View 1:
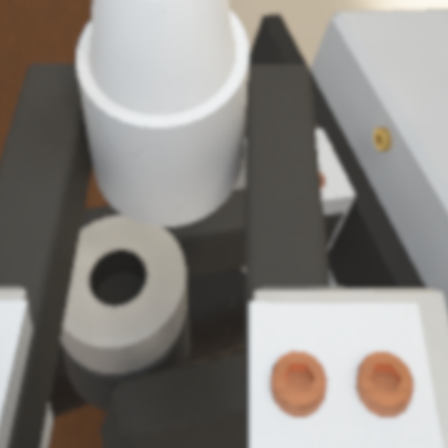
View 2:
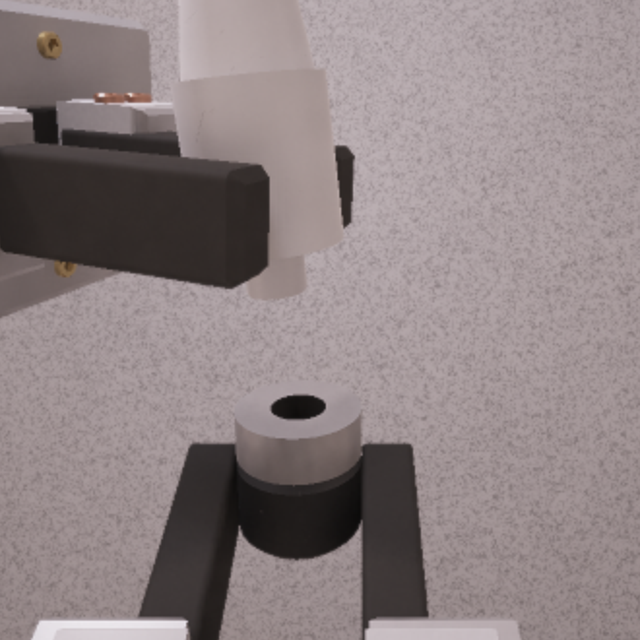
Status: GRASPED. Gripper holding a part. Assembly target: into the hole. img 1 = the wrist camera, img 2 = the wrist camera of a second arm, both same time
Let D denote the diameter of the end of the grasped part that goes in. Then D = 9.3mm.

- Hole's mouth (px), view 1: (118, 277)
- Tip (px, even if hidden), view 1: (170, 179)
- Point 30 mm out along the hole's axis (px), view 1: (101, 164)
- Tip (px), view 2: (277, 291)
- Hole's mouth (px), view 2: (298, 406)
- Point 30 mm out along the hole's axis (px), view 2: (294, 239)
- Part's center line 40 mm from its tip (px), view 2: (240, 13)
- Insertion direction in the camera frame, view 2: [0.00, 0.97, 0.25]
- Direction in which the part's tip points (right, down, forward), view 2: [0.10, 0.97, 0.24]
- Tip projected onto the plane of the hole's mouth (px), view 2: (282, 434)
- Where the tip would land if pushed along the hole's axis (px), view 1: (177, 267)

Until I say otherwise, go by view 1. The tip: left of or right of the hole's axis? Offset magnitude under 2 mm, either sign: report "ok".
Right

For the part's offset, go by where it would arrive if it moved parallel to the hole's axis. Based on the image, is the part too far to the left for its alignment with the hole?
No

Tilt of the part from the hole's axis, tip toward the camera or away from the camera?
Away

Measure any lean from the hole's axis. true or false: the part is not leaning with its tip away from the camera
false
